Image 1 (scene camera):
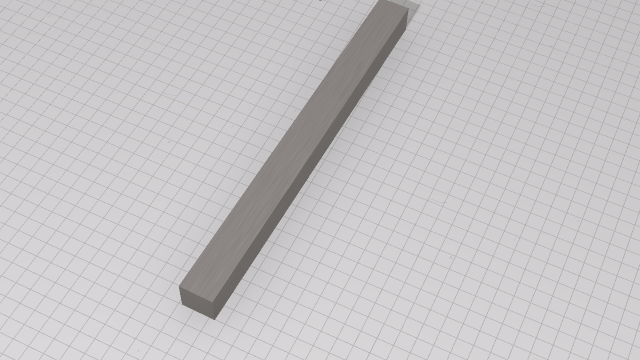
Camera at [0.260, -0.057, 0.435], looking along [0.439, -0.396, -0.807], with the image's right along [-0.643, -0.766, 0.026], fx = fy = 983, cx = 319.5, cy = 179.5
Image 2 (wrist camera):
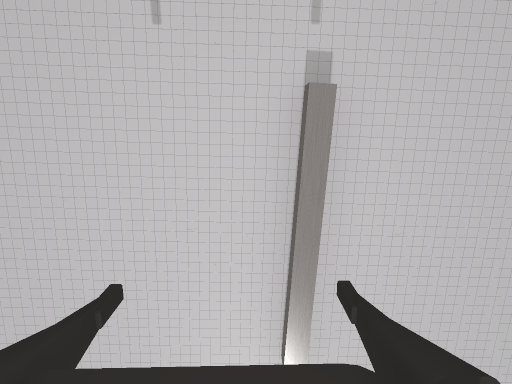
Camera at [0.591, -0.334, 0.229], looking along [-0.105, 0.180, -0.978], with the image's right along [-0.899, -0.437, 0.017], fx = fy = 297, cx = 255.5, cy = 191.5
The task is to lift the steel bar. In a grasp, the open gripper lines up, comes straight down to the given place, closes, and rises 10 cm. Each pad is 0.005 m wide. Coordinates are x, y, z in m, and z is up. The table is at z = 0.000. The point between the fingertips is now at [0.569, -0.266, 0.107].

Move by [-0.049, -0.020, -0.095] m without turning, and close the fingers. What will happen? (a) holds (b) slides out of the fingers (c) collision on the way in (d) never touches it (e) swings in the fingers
a
